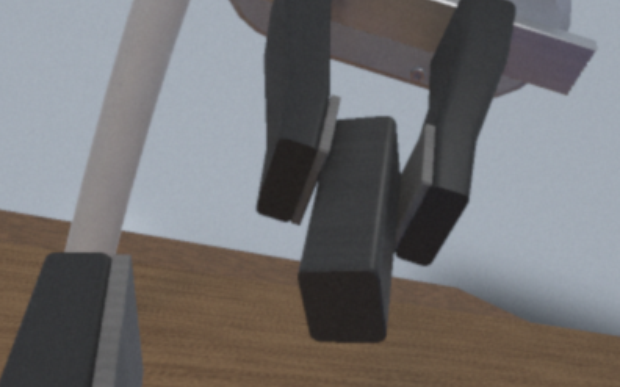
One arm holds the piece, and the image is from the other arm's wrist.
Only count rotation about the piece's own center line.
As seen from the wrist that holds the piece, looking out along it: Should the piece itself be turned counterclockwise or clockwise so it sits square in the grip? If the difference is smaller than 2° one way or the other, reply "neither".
counterclockwise

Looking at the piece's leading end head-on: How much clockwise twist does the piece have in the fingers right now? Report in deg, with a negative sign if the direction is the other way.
-25

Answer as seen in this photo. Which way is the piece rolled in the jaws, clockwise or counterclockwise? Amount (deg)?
counterclockwise, 25°

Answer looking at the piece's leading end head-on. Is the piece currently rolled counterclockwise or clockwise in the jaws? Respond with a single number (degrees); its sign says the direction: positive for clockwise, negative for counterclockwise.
-25
